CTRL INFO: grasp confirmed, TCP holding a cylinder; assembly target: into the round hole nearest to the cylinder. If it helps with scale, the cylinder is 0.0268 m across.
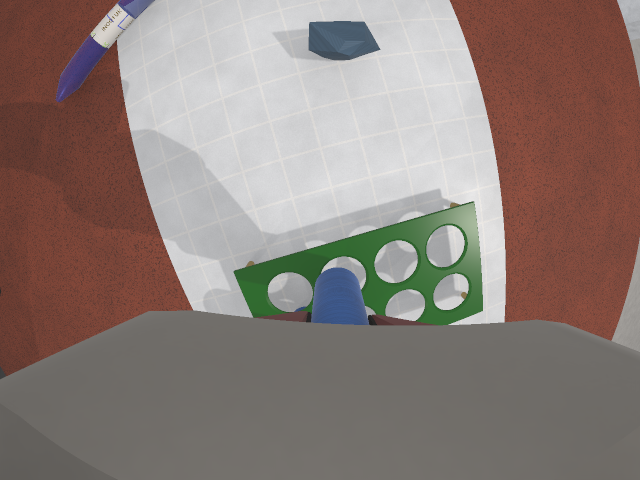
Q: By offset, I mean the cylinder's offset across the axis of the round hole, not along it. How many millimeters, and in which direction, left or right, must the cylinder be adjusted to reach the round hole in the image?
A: 5.0 mm, right
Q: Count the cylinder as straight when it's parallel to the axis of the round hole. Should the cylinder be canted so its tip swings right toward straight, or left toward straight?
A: Left
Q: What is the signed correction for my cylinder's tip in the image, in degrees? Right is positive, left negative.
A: -3°
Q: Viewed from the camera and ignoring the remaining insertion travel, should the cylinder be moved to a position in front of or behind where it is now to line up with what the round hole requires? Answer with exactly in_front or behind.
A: behind
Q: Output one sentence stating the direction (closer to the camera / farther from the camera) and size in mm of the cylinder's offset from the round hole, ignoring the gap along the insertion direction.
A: The cylinder is 1.4 mm closer to the camera.
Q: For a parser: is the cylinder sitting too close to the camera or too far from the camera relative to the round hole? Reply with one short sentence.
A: It is too close to the camera.
